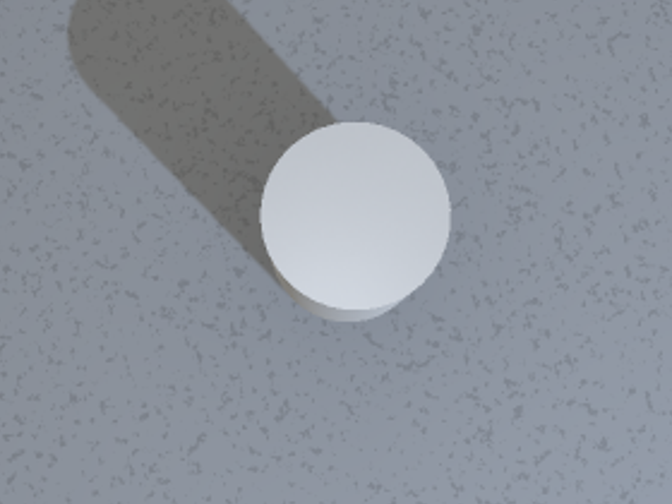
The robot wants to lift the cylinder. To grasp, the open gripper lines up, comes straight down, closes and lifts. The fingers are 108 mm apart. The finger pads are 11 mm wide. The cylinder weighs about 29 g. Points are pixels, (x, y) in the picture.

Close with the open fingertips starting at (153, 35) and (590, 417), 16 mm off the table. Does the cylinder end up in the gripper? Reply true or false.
true
